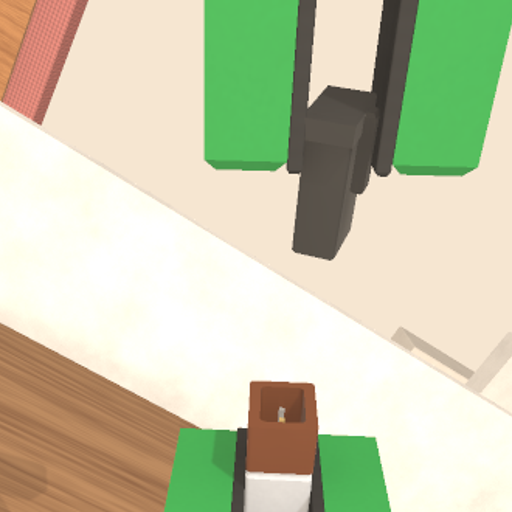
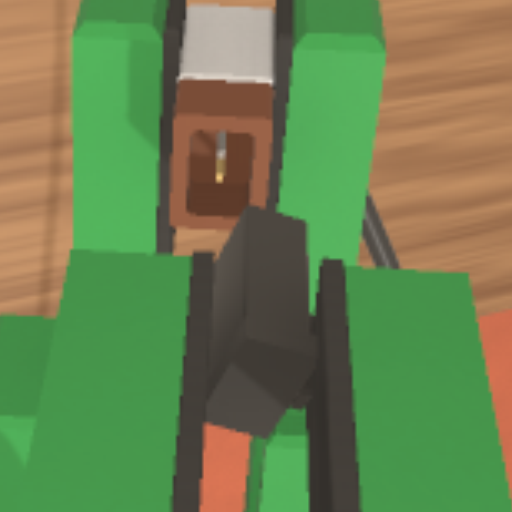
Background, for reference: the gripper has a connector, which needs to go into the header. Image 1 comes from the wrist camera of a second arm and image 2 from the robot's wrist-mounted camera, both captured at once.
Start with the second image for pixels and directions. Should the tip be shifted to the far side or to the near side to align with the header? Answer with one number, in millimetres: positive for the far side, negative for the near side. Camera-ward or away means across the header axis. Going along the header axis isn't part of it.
5.0
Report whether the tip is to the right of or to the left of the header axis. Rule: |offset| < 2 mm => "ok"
Right
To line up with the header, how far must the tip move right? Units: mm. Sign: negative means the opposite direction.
-3.3
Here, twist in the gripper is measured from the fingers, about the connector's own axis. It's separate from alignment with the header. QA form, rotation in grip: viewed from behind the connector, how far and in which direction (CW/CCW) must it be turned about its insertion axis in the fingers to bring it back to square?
18° CCW
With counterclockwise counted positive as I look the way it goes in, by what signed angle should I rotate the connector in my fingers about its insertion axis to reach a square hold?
18°
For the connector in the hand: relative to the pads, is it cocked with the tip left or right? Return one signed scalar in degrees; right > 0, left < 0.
-1
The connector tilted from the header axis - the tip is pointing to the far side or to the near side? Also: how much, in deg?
10 degrees to the near side
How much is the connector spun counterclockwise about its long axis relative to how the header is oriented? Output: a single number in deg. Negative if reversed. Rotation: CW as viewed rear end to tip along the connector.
-18
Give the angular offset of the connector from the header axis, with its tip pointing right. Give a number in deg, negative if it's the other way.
-1
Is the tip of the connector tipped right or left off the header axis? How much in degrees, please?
1 degree left
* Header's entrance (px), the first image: (282, 404)
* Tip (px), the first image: (321, 241)
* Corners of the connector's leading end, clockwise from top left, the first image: (311, 221), (351, 230), (332, 262), (290, 253)
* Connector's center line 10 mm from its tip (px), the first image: (334, 151)
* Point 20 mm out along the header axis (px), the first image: (296, 246)
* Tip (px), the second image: (257, 246)
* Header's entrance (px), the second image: (219, 174)
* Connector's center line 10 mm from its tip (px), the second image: (257, 342)
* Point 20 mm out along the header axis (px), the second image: (212, 305)
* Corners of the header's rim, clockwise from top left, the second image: (190, 129), (255, 133), (248, 218), (185, 214)
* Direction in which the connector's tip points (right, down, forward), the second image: [0.07, -0.74, 0.67]
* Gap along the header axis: 19.0 mm
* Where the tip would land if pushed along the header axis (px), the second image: (260, 125)
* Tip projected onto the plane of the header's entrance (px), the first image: (306, 385)
